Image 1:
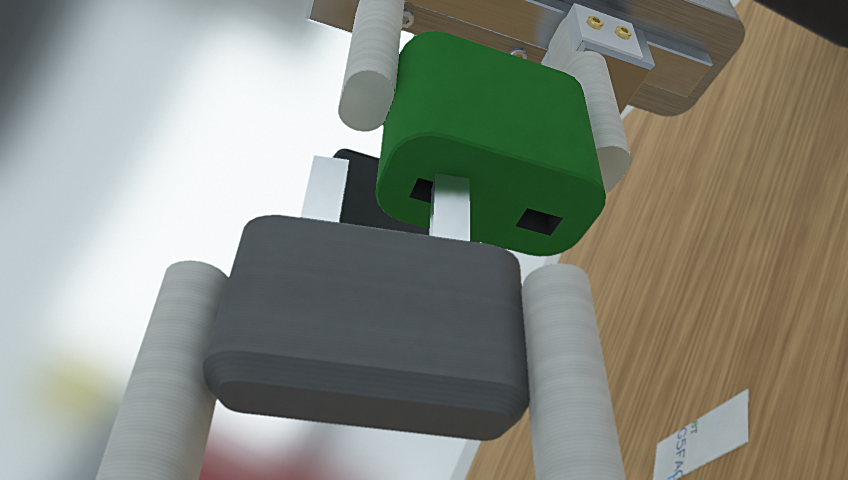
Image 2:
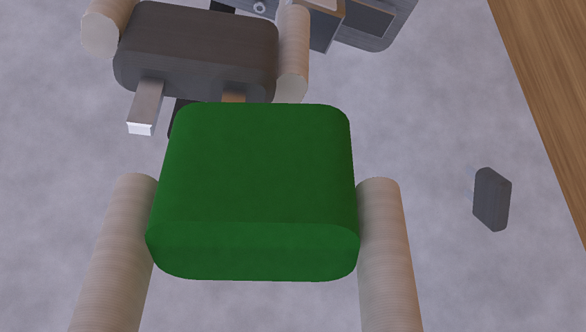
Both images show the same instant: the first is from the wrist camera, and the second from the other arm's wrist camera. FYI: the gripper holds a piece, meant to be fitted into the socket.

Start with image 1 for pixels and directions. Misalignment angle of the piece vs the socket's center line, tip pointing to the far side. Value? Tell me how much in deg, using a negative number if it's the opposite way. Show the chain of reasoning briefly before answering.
Tip at (391,172)
30 mm back along its center line: (377,306)
If it were straight, that would be at (378,304)
The difference has a component of 1.7 px to the far side
At about 3.96 px/mm, that's 1.7 / 3.96 = 0.4 mm
Its tail end leans asin(0.4 / 30) = 1° that way, so its tip points to the near side
Final answer: -1
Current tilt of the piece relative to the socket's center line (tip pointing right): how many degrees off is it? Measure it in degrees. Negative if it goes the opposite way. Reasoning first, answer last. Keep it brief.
Tip at (391,172)
30 mm back along its center line: (377,306)
If it were straight, that would be at (378,304)
The difference has a component of 1.8 px left
At about 6.53 px/mm, that's 1.8 / 6.53 = 0.3 mm
Its tail end leans asin(0.3 / 30) = 1° that way, so its tip points right
Final answer: 1
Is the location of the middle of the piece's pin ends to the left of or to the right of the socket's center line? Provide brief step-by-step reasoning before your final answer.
Tip at (391,172), socket at (486,207)
Gap along the axis ≈ 0.3 mm
Pushed straight in, it lands at (391,171)
Its miss has a component of 96.3 px left
Scale that way ≈ 5.35 px/mm
Offset = 96.3 / 5.35 = 18.0 mm
Final answer: Left
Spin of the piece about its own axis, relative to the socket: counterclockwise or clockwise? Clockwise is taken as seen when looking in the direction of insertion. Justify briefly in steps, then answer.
Across its tip, its midline runs from (313,161) to (467,184)
Matched to the socket, that would run from (315,151) to (463,193)
So it's rolled about 10° counterclockwise
Final answer: Counterclockwise
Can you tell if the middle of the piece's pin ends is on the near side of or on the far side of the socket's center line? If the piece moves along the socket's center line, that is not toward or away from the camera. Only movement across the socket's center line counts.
Near side
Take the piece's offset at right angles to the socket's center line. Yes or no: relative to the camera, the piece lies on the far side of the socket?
No
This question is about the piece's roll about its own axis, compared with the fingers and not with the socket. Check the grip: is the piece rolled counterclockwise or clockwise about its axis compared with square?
Clockwise
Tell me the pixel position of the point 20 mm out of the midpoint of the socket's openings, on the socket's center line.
(490,290)
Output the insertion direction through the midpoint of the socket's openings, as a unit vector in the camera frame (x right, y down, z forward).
[0.03, -0.74, 0.67]
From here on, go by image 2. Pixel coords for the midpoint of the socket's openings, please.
(262,131)
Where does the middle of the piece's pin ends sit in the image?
(184,136)
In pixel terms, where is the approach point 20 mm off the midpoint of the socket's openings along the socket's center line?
(266,79)
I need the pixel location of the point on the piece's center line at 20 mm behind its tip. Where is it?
(195,83)
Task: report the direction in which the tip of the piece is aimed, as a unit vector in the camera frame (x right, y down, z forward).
[-0.01, 0.77, -0.63]
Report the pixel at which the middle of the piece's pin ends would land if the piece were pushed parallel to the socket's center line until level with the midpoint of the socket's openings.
(184,136)
